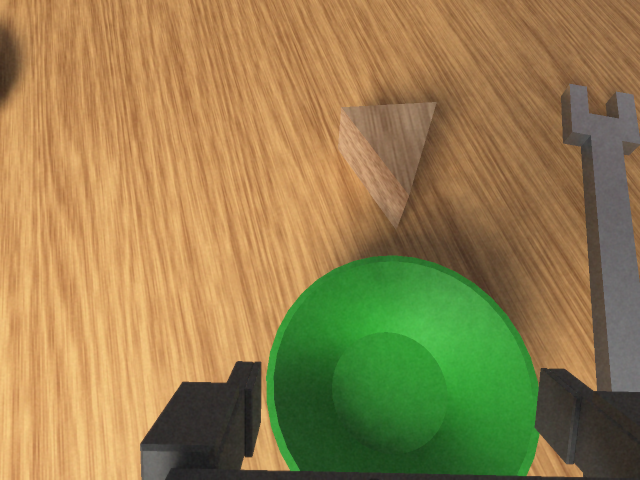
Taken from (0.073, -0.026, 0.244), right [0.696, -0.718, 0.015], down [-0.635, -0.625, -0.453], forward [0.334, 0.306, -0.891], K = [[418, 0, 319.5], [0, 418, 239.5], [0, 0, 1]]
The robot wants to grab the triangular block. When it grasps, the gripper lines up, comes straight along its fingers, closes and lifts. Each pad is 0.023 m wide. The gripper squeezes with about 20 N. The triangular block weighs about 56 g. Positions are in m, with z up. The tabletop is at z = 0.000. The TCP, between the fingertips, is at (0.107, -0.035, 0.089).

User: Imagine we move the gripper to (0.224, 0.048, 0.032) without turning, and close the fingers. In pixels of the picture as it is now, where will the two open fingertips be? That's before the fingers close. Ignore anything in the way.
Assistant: (321, 164) and (475, 168)

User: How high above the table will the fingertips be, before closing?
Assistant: 0.032 m

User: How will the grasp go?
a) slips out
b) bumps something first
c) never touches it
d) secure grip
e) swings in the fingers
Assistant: d
